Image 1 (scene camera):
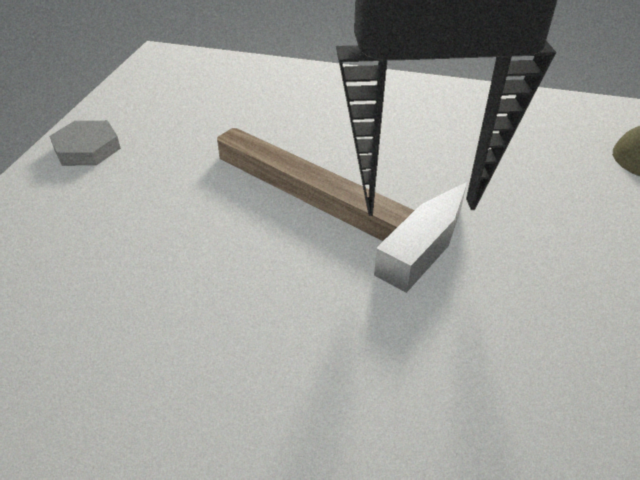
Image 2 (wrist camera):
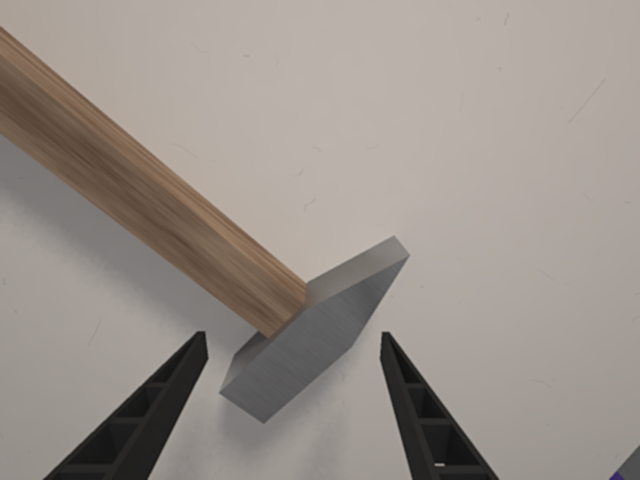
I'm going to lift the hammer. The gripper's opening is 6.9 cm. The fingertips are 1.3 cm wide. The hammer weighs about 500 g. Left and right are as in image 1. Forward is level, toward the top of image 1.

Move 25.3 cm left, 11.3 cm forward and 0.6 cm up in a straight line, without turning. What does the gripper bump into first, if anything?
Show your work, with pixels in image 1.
Path of the gripper's tip: (420, 207) to (101, 114)
Height above the table: 3.4 cm to 4.0 cm
Nothing is in the way.
Answer: Nothing
